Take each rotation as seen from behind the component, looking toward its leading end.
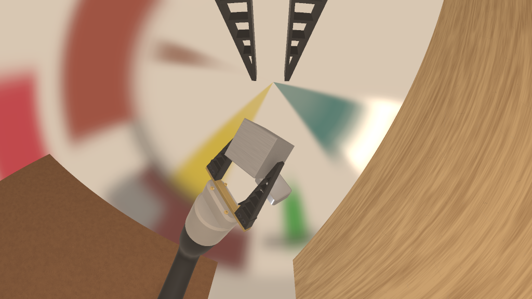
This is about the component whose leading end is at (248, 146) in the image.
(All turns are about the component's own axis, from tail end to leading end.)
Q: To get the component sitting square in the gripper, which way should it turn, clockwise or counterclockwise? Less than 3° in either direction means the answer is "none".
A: counterclockwise
